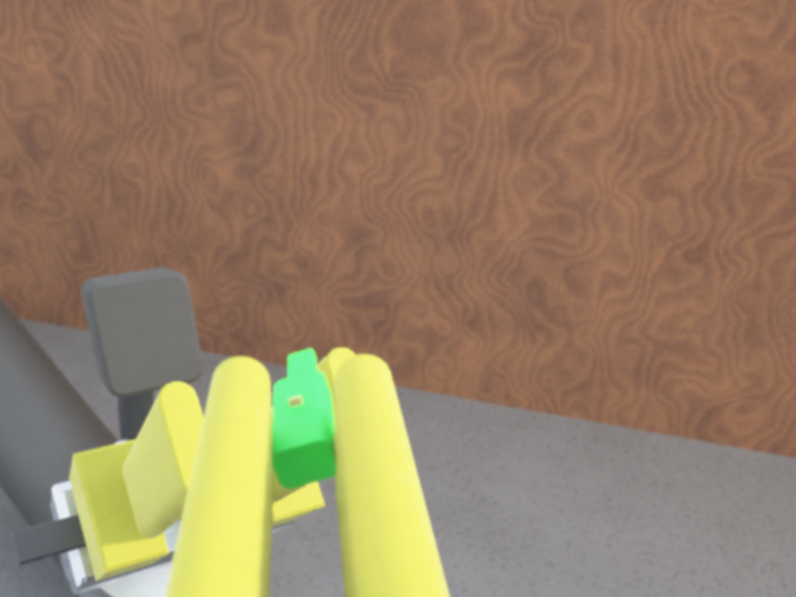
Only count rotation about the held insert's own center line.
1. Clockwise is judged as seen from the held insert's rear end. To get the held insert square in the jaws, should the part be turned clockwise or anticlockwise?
Clockwise
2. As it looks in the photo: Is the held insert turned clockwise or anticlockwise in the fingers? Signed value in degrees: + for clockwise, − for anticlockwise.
-17
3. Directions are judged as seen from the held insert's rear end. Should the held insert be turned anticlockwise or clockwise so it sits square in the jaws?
Clockwise
